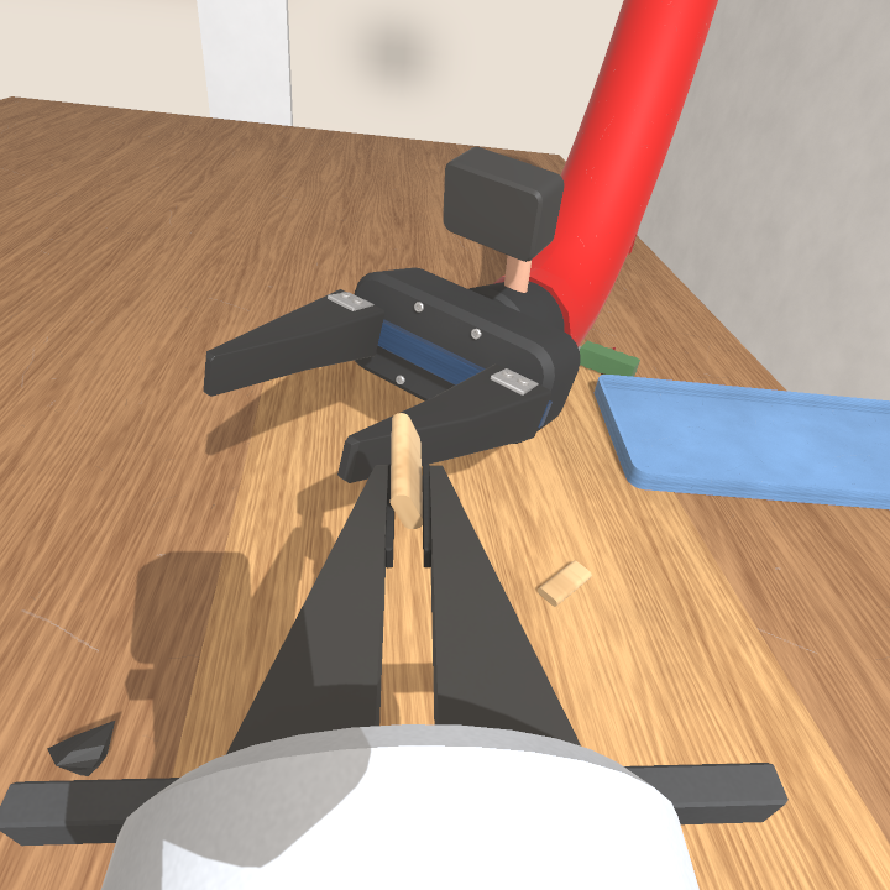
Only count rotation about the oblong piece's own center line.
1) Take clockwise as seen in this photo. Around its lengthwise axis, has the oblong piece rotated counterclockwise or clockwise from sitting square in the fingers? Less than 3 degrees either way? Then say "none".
Counterclockwise
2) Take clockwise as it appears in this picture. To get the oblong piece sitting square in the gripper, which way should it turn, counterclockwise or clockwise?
Clockwise
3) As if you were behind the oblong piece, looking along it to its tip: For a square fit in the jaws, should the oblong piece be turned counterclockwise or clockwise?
Clockwise
